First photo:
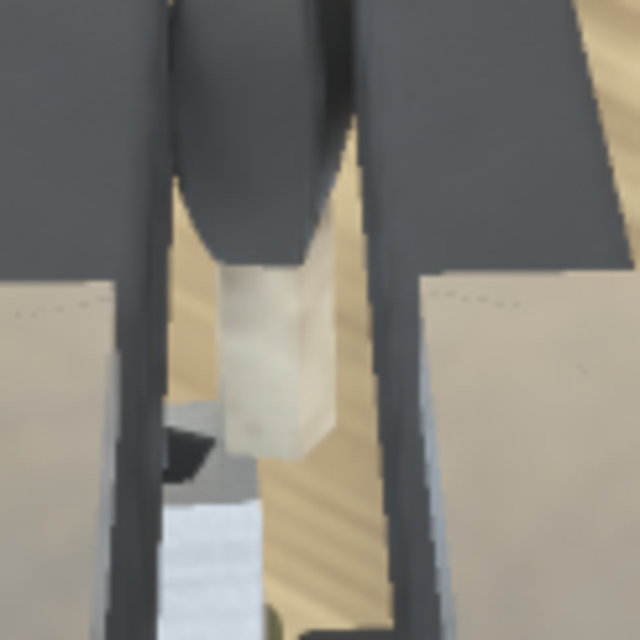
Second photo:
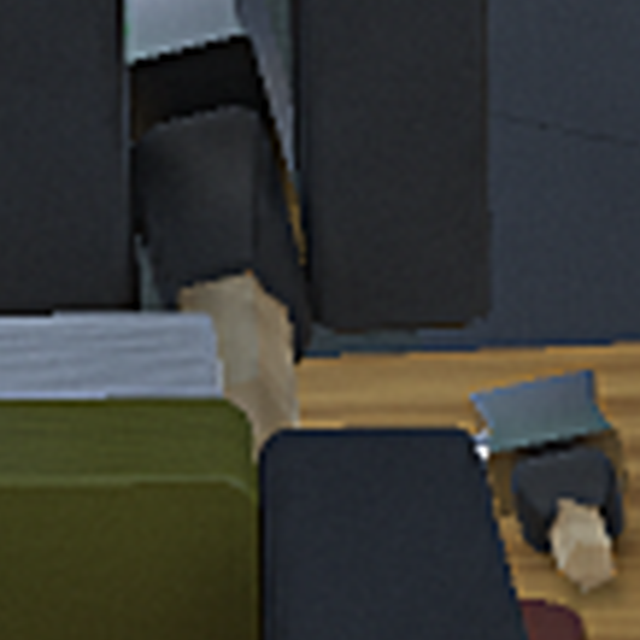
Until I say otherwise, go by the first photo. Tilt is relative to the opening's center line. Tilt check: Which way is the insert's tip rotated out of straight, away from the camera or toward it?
The tip is rotated 4° away from the camera.
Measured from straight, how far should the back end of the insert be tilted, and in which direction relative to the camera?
4°, away from the camera
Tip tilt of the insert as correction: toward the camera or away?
As correction, the tip should be tilted 4° toward the camera.
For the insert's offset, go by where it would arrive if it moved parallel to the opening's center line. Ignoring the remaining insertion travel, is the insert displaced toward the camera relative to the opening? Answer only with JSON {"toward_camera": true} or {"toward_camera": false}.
{"toward_camera": false}
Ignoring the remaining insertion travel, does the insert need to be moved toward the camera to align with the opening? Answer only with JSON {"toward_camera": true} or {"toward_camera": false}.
{"toward_camera": true}
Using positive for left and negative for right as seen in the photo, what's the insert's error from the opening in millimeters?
-8.1 mm
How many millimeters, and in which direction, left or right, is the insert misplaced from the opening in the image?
8.1 mm, right
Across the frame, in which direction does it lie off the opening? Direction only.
right
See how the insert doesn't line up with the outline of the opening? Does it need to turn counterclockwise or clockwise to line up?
counterclockwise
